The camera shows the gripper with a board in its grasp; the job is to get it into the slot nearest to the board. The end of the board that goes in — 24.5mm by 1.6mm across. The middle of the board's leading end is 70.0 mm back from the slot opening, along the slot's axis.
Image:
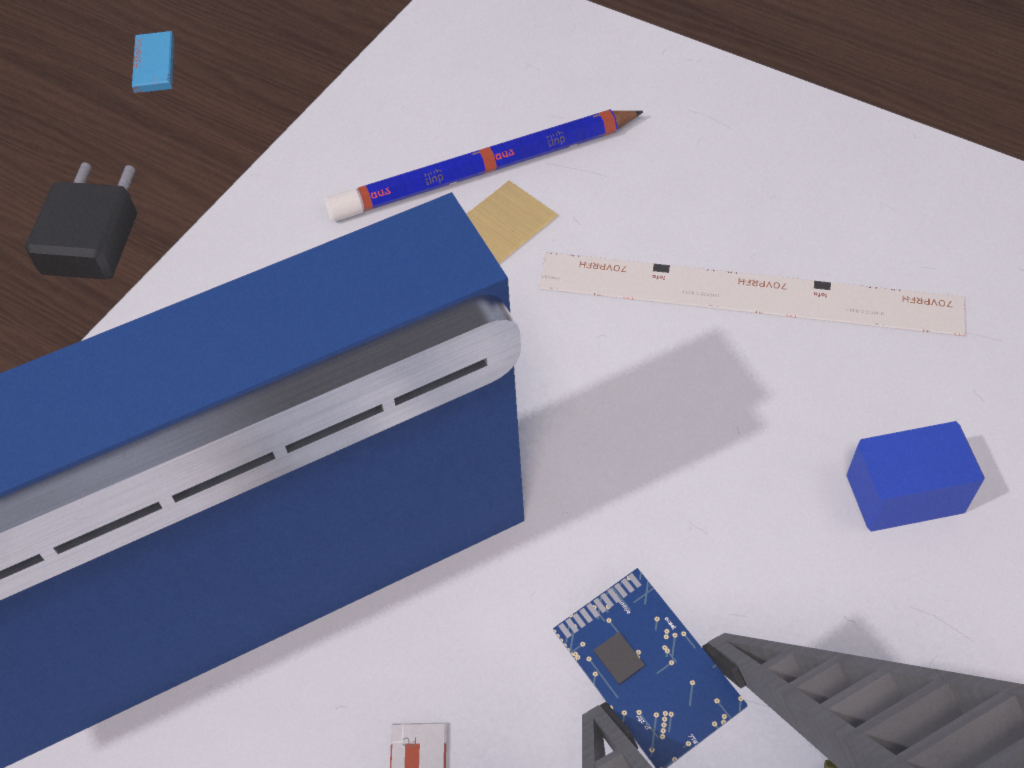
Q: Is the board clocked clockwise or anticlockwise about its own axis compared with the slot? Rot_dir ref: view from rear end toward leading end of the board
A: anticlockwise

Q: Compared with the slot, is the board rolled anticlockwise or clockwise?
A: anticlockwise

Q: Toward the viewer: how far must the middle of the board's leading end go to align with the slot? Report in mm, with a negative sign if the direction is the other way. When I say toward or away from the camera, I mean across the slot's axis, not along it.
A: +4.3

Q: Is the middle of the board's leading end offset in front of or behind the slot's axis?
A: behind

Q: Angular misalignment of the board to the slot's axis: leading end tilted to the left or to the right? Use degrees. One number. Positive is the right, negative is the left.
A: -7

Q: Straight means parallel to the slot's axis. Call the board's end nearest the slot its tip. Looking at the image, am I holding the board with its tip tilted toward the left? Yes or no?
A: Yes

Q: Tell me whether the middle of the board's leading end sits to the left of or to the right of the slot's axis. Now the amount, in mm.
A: right, 5.7 mm

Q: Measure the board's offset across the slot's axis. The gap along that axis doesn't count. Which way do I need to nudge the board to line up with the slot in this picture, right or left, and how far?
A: Left, 5.7 mm

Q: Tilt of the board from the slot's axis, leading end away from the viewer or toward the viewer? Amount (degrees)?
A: toward, 3°

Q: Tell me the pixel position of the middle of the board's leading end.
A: (595, 598)

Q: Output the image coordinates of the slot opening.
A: (441, 381)

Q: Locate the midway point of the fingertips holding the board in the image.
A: (658, 682)

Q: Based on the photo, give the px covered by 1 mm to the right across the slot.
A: 3.9

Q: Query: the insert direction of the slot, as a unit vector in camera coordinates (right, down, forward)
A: [-0.45, -0.73, 0.51]

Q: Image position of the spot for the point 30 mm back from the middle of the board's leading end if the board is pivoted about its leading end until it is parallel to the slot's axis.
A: (661, 710)
